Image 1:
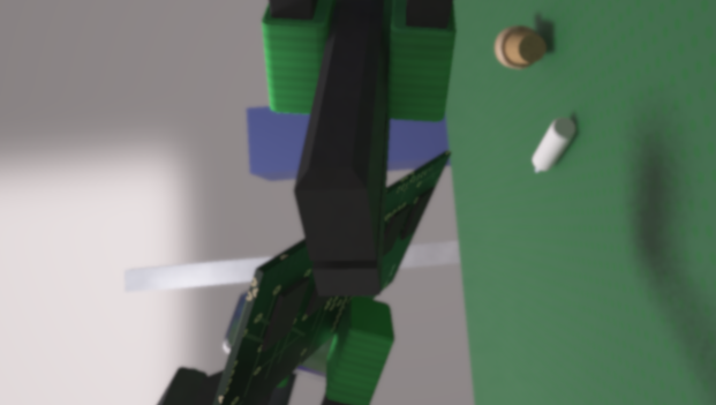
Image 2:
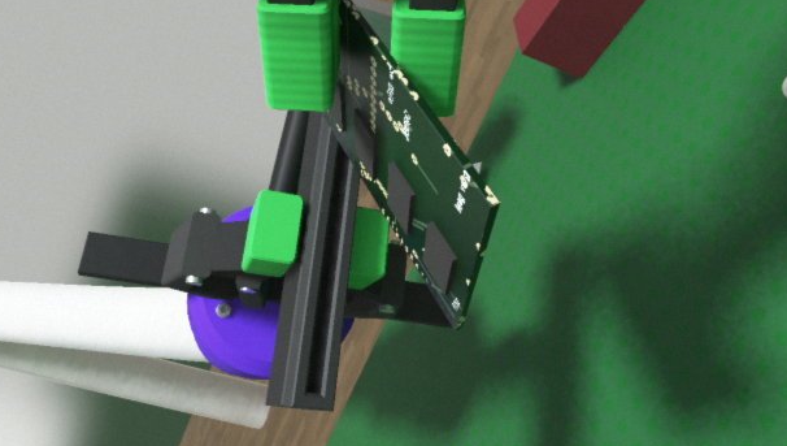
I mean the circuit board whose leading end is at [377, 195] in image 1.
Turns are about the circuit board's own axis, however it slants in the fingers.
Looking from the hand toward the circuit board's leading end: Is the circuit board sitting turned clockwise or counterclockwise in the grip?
Counterclockwise
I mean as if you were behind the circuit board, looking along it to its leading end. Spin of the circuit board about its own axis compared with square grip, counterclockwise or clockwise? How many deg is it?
31° counterclockwise
